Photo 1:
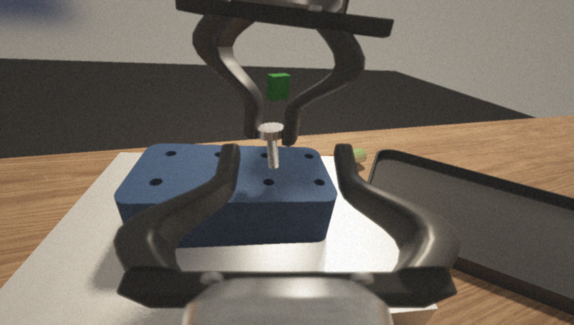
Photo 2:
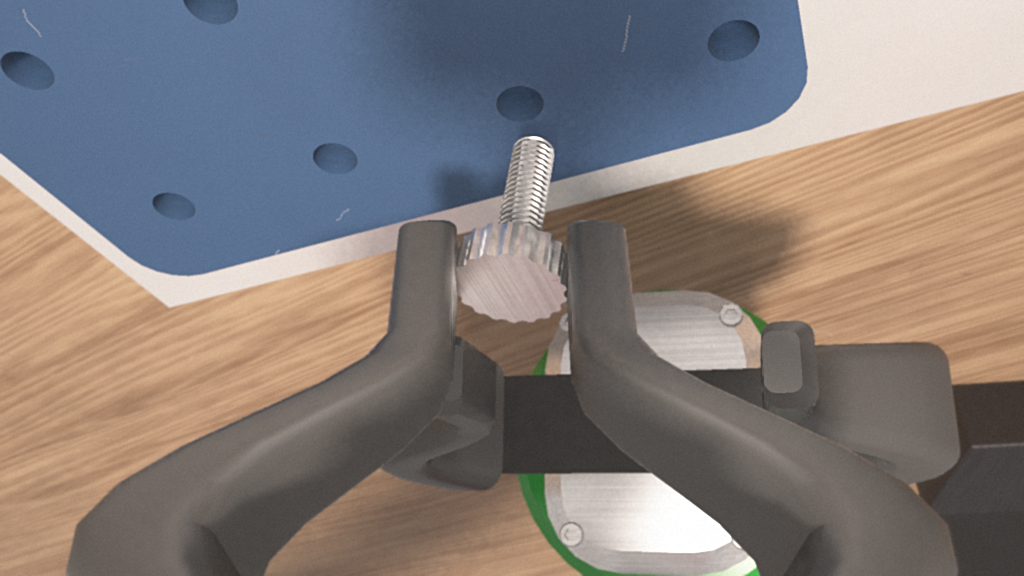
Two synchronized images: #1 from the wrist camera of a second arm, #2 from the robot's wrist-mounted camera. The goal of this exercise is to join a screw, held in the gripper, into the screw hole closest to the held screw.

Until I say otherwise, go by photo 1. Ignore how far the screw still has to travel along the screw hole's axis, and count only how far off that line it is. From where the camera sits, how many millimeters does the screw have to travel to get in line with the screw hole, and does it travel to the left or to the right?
2.2 mm, to the left
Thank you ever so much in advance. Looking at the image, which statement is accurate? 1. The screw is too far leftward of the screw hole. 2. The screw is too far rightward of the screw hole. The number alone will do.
2
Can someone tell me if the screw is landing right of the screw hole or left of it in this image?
It's landing right of it.
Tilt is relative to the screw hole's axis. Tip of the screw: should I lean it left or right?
Left.
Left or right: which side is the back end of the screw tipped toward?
Left
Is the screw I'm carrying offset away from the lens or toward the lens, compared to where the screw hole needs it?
It's offset away from the lens.
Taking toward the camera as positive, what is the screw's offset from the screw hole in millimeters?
-0.8 mm
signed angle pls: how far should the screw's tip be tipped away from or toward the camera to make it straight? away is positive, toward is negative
+2°
